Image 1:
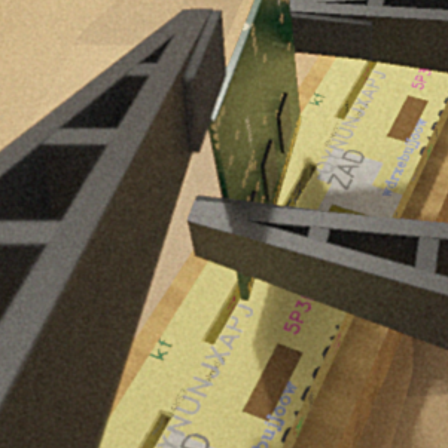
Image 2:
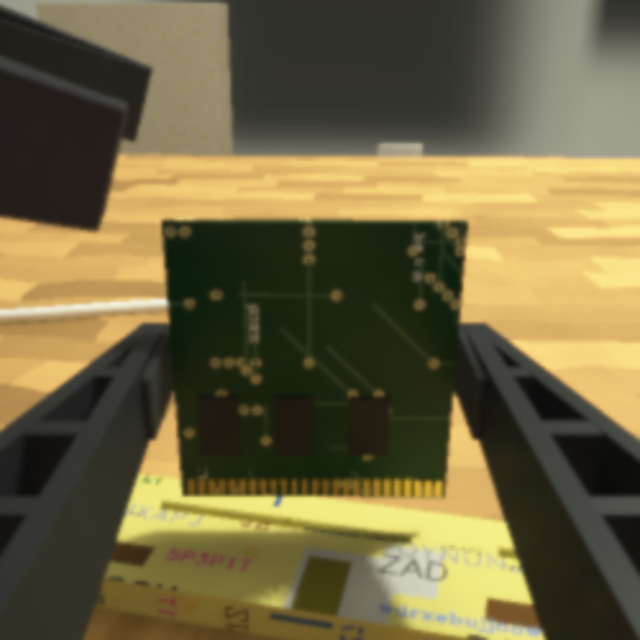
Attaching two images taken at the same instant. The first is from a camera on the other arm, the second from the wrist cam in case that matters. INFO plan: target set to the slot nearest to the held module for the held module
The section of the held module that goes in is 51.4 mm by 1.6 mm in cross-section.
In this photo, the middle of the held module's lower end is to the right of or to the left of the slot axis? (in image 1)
Right

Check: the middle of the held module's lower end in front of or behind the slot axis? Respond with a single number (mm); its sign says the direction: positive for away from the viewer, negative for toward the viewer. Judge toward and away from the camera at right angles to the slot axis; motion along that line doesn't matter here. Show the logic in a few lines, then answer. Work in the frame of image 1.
Image 1: leading end at (274, 203), slot at (265, 245)
Image 2: leading end at (313, 495), slot at (280, 521)
Let g be the gap along the axis, d the offset away from image 1's camera, and s the offset to the right in image 1
s ≈ 3.3 mm
In image 1 it looks 8.8 mm out along the axis: 0.59 g + 0.8 d - 0.01 s = 8.8
In image 2 it looks 6.6 mm across the axis (right is positive): 0.96 d + 0.29 s = 6.6
Solving: g = 7.0 mm, d = 5.9 mm
=> 5.9

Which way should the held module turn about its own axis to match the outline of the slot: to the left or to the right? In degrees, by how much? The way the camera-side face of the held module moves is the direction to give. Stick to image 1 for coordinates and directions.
Left, 13°
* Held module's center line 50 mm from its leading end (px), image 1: (251, 39)
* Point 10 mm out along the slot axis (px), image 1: (261, 218)
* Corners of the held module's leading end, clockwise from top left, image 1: (294, 123), (301, 124), (249, 299), (242, 298)
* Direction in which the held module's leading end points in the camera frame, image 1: [0.01, 0.74, 0.67]
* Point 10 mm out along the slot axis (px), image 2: (279, 478)
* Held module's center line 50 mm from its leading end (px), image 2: (314, 247)
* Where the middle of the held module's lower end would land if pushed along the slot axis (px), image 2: (313, 524)
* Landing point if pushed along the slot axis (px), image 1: (276, 222)

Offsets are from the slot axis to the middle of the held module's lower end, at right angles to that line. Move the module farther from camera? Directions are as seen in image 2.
Yes
